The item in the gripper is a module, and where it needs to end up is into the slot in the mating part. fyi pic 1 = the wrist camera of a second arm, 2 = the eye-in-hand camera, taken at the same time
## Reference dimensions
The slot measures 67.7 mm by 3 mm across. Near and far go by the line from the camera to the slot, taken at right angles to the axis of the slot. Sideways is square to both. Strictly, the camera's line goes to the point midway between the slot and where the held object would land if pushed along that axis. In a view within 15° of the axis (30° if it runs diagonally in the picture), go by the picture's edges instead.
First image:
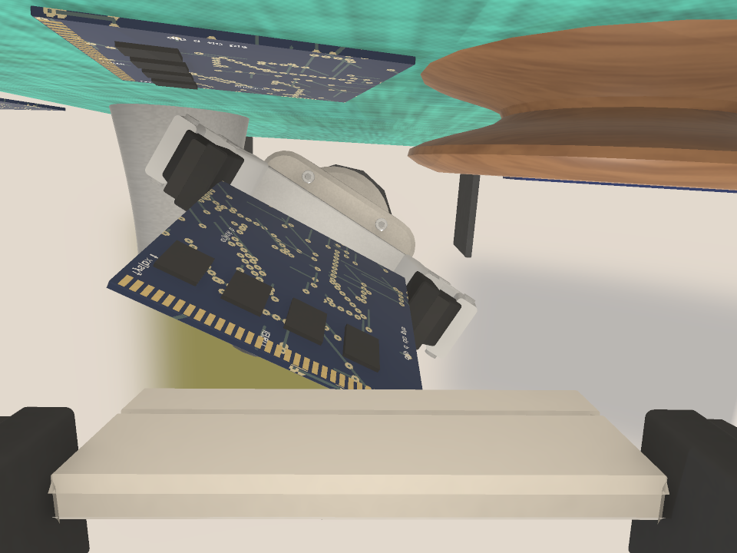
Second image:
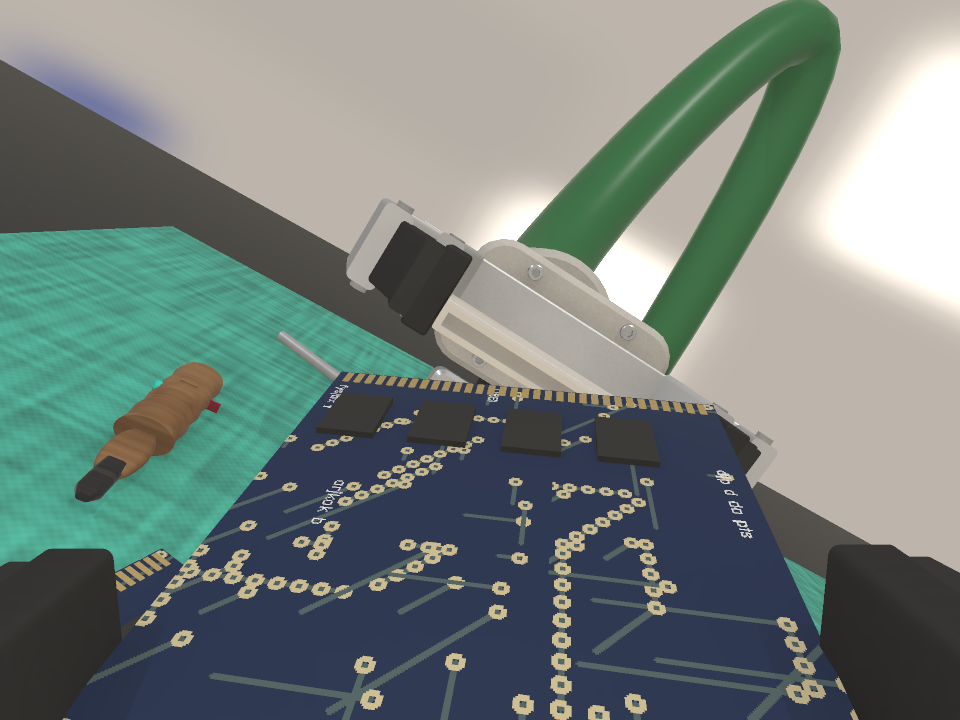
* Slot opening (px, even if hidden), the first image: [362, 405]
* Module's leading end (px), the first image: [279, 363]
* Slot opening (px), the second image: [586, 407]
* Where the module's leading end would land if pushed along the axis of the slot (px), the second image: [516, 375]
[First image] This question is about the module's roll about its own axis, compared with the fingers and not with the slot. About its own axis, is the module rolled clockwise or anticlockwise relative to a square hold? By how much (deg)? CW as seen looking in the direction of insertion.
2 degrees clockwise
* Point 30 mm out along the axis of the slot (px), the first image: [362, 344]
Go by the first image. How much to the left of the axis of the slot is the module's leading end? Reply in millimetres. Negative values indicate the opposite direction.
+15.7
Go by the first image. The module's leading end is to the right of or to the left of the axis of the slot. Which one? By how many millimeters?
15.7 mm left
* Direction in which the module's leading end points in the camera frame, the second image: [0.13, -0.39, 0.91]
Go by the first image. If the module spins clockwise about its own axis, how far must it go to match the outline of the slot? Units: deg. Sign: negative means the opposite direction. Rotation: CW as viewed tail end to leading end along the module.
+30
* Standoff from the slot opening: 13.2 mm
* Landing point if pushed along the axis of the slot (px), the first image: [265, 393]
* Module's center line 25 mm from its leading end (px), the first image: [297, 299]
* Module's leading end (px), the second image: [521, 391]
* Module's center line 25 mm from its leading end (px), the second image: [508, 470]
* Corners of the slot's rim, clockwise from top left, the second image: [448, 312], [725, 486], [717, 498], [440, 325]
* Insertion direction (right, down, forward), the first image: [0.01, 0.18, -0.98]
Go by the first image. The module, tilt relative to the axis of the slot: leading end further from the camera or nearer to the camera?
Further
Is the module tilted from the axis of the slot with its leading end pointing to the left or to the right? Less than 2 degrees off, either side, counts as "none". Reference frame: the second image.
Right
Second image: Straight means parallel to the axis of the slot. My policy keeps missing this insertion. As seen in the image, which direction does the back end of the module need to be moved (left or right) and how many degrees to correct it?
Right, 13 degrees
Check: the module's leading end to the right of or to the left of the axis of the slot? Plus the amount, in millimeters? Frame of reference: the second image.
9.8 mm left
